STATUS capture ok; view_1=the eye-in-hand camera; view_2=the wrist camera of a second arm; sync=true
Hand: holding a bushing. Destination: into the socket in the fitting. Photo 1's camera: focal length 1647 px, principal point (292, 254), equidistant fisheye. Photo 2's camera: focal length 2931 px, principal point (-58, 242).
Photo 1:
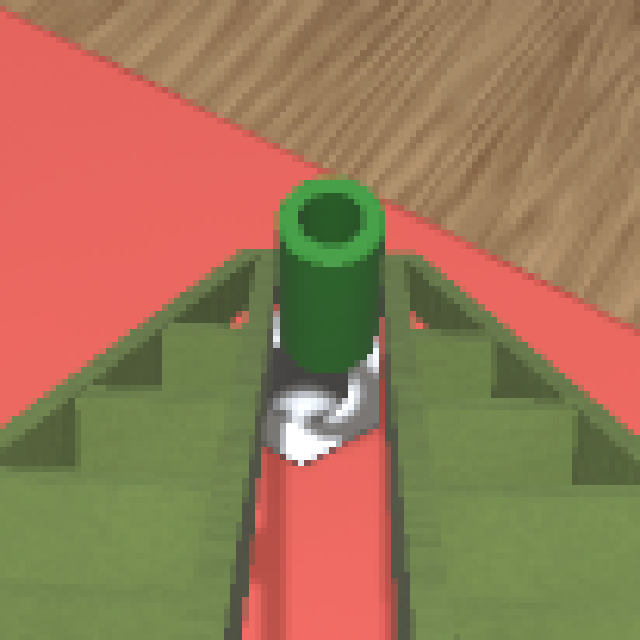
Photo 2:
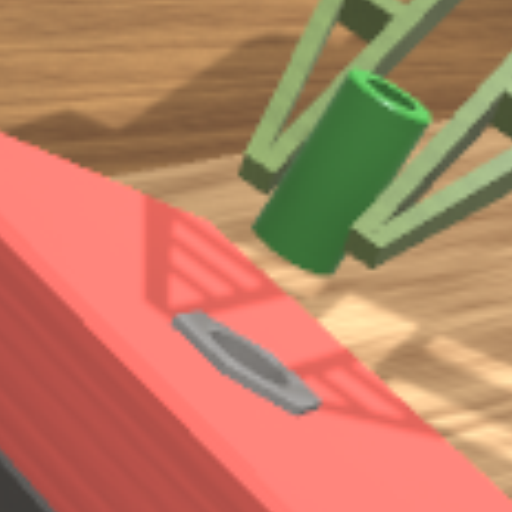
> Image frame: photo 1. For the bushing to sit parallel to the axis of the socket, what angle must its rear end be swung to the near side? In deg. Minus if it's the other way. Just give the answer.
6.1

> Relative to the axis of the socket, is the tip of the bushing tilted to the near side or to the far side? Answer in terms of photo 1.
Near side
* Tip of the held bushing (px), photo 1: (328, 330)
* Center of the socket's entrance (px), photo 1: (302, 379)
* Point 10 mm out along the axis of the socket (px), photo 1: (301, 342)
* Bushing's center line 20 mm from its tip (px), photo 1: (331, 219)
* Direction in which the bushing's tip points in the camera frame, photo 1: [0.00, 0.56, 0.83]
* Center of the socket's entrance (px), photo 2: (249, 358)
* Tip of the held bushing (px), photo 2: (293, 249)
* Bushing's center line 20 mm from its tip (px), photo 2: (390, 95)
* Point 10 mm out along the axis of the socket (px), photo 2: (301, 283)
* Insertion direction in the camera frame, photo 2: [-0.53, 0.82, 0.23]
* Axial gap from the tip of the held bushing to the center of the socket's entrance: 12.6 mm
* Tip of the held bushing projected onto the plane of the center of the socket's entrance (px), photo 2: (228, 343)
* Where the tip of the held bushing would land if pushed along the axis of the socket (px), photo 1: (328, 378)
